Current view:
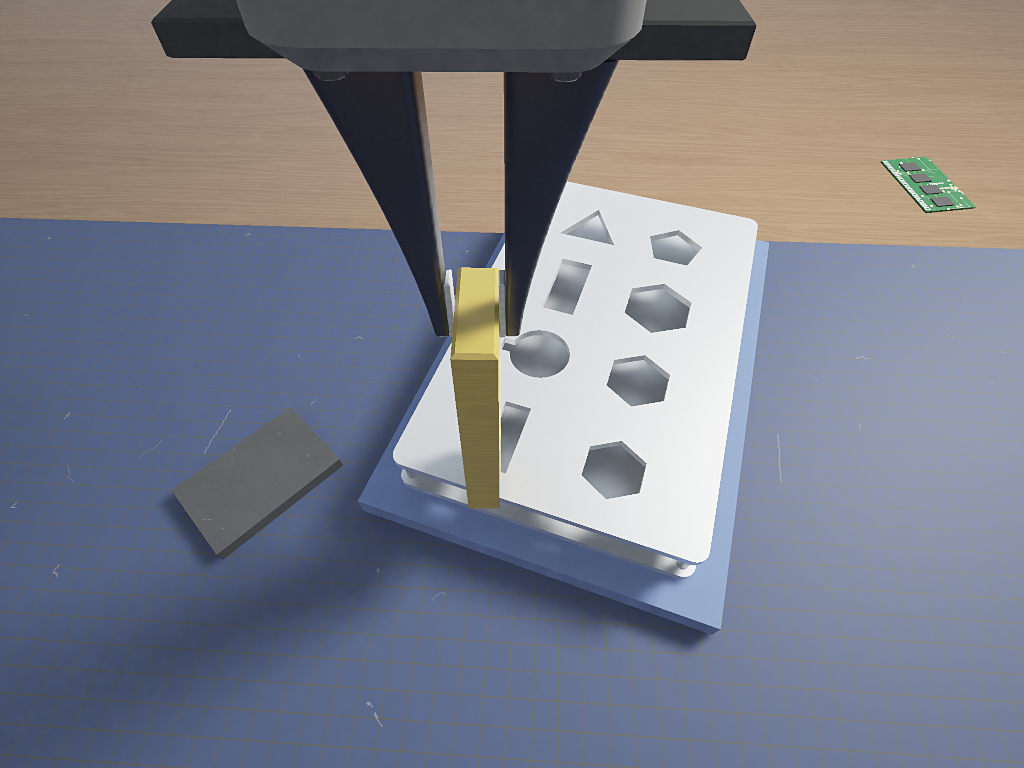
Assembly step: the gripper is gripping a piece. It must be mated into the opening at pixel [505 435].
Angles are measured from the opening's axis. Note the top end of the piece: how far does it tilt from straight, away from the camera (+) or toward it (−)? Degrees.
2°
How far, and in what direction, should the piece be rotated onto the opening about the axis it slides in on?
20 degrees clockwise
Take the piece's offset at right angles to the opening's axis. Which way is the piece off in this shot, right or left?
It's off to the left.
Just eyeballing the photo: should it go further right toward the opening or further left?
It should go further right.
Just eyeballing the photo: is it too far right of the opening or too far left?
It's too far left.
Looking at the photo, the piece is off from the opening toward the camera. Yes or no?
Yes
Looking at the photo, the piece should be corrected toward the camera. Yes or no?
No
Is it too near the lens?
Yes
